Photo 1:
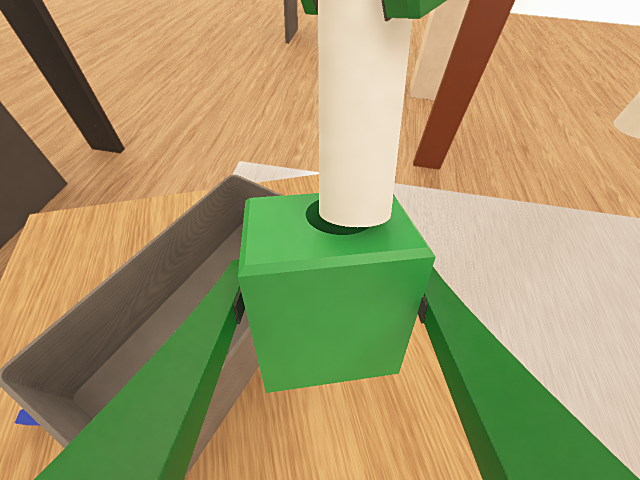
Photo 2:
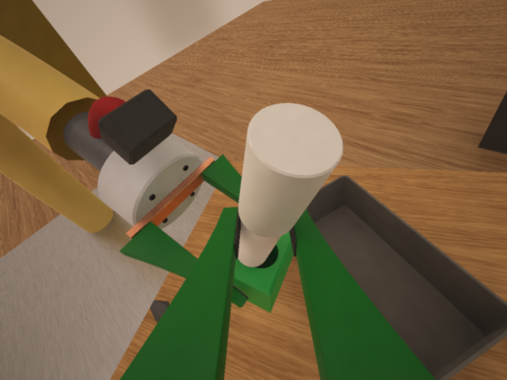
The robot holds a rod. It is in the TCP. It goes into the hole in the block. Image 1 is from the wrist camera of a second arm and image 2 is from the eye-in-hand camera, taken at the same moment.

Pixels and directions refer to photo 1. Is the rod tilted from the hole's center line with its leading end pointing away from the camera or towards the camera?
Towards
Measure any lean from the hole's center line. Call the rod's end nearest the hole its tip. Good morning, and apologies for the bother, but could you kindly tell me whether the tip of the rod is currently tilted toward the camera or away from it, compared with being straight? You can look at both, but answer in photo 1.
Toward
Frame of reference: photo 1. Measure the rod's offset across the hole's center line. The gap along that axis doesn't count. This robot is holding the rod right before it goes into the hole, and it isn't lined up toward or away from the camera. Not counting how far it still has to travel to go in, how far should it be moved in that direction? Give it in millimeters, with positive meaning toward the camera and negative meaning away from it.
-4.4 mm
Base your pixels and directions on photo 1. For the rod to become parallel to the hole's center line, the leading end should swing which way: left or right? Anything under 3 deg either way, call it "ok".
ok
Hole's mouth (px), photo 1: (340, 213)
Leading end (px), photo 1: (354, 212)
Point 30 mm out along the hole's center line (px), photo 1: (345, 111)
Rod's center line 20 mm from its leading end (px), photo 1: (358, 140)
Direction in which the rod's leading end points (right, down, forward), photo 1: [0.00, 0.90, 0.44]
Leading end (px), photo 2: (252, 250)
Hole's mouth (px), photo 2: (261, 251)
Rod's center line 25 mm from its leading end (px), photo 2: (256, 238)
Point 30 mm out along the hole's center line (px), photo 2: (260, 231)
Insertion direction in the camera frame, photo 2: [0.06, 0.59, 0.80]
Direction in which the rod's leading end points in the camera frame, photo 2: [-0.11, 0.50, 0.86]
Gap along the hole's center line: 3.7 mm
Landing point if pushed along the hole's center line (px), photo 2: (252, 252)
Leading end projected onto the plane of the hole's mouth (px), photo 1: (353, 222)
